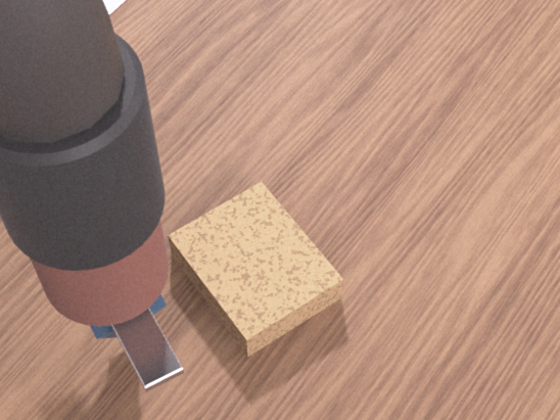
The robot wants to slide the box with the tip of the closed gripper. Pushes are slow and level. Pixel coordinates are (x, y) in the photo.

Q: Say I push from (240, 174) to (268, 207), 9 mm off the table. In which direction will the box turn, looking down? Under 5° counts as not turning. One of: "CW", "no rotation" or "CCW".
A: CW
